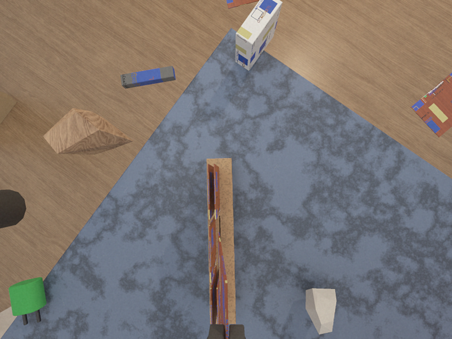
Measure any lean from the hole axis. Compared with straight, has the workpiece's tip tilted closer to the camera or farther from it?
Farther from the camera.
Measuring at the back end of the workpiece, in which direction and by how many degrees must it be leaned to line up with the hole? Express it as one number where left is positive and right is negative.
+6°
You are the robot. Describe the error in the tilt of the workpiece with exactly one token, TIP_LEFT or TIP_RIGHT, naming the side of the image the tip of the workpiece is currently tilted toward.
TIP_LEFT
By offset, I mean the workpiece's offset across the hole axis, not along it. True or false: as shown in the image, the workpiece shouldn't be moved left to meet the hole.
False
